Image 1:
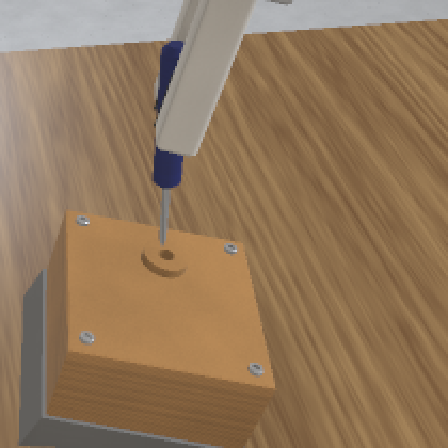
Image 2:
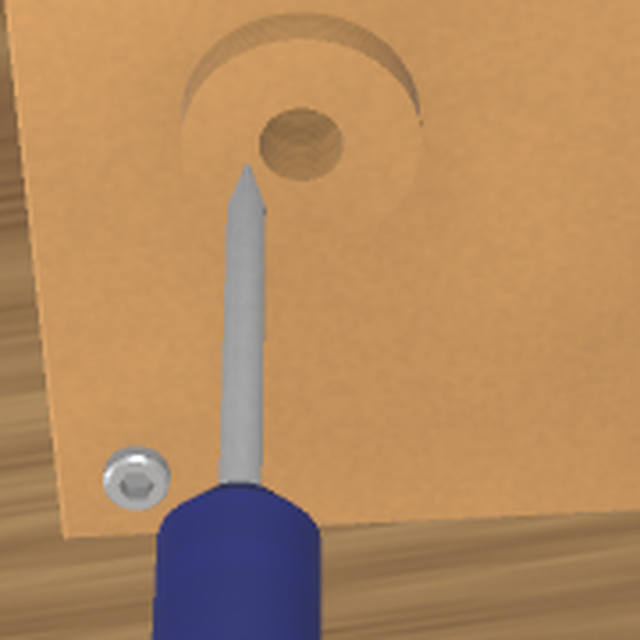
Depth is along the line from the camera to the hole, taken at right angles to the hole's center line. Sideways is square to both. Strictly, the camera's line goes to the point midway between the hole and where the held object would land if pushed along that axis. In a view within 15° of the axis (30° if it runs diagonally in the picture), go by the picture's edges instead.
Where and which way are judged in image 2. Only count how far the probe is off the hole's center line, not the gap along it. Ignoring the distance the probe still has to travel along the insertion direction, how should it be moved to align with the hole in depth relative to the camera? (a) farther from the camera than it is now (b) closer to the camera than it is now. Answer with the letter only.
b

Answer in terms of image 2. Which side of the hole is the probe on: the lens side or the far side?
the far side

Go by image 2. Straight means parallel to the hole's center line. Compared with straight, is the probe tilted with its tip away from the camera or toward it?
It's tilted with its tip toward the camera.

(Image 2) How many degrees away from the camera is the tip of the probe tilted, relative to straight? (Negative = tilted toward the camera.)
-13°

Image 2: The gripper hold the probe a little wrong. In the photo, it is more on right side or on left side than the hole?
Left side

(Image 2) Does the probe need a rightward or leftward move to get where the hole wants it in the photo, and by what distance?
Rightward, 3 mm
